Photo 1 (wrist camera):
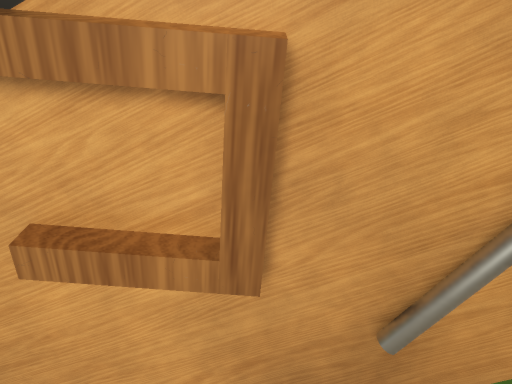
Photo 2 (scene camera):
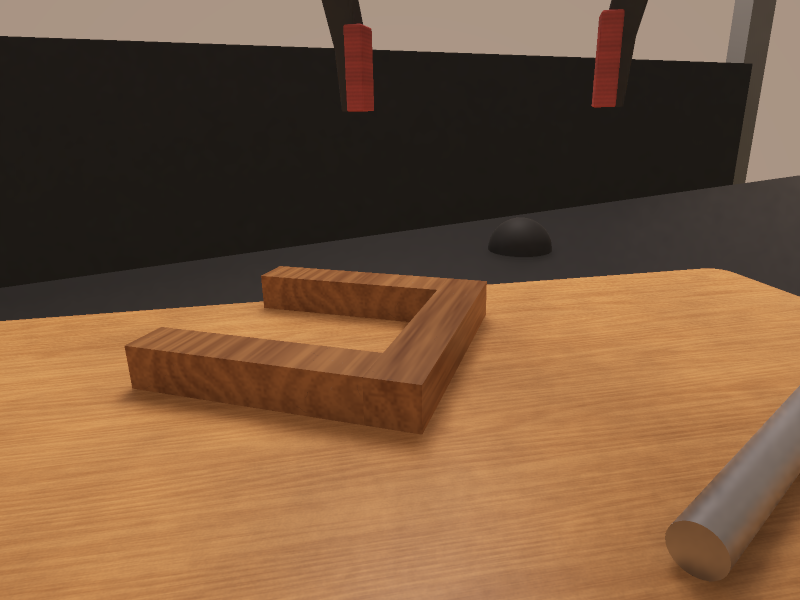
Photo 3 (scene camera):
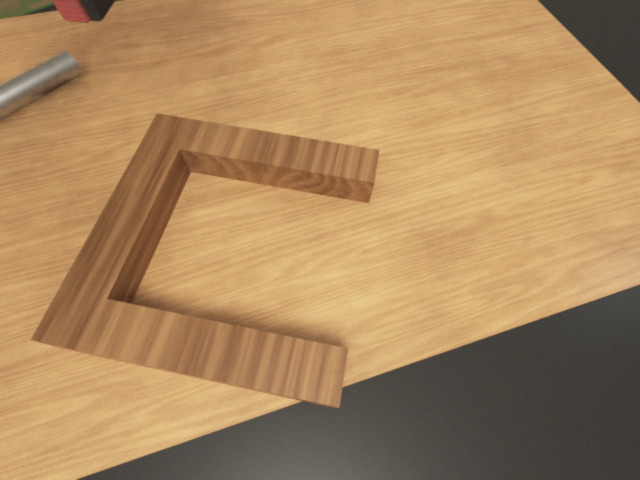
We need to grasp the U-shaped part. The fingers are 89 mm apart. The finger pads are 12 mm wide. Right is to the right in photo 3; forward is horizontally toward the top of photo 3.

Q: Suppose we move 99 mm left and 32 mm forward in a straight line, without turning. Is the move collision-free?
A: Yes
